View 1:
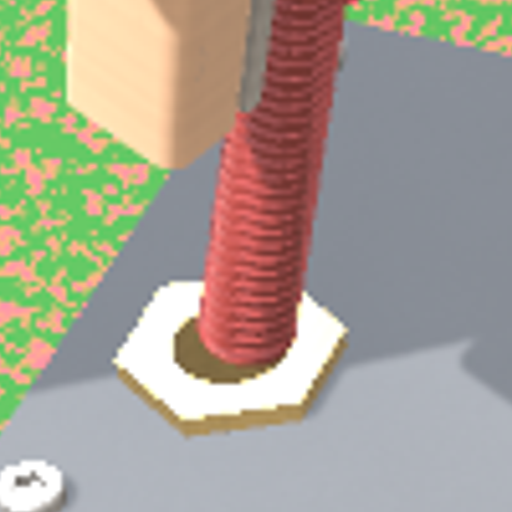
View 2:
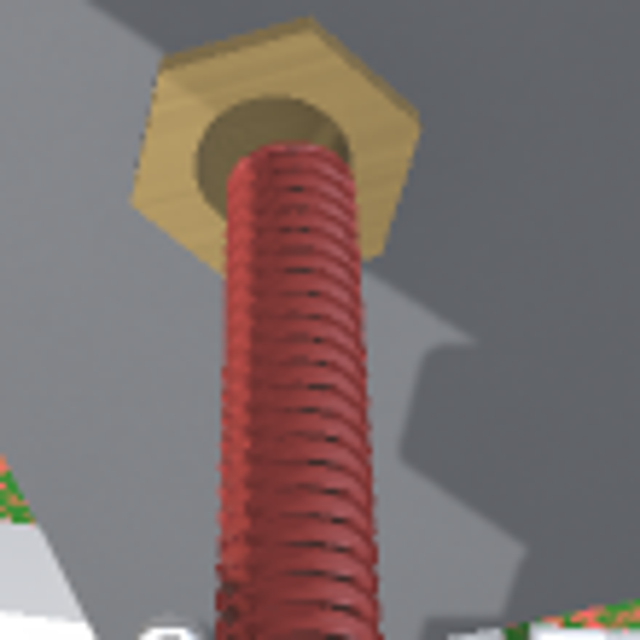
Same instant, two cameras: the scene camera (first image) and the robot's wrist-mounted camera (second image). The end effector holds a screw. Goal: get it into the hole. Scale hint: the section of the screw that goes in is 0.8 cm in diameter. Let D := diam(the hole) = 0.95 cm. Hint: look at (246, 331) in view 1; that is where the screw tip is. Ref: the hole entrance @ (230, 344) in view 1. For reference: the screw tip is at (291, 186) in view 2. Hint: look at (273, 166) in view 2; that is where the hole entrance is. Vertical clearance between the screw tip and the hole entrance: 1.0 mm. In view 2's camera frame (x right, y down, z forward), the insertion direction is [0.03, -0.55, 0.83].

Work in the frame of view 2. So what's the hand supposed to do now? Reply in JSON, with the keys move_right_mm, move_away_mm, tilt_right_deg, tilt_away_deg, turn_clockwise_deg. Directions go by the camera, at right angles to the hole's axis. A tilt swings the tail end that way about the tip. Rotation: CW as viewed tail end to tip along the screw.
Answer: {"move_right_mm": -1.1, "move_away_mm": -0.8, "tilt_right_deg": 0, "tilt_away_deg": -13, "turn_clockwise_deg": 0}
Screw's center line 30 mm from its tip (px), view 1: (283, 77)
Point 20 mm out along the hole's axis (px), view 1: (207, 151)
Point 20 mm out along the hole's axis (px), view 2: (271, 361)
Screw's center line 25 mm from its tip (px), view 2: (296, 530)
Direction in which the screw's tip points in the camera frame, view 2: [0.01, -0.73, 0.69]
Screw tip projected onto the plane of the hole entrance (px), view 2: (291, 178)
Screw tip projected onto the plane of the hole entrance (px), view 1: (247, 340)
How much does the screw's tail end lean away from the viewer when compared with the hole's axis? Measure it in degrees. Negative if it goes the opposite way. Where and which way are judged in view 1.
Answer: -8.9
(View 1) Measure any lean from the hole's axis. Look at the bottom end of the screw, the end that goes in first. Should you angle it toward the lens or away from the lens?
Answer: toward
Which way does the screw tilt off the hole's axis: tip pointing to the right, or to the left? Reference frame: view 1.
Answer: Left
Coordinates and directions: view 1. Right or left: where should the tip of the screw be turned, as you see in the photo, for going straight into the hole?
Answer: right
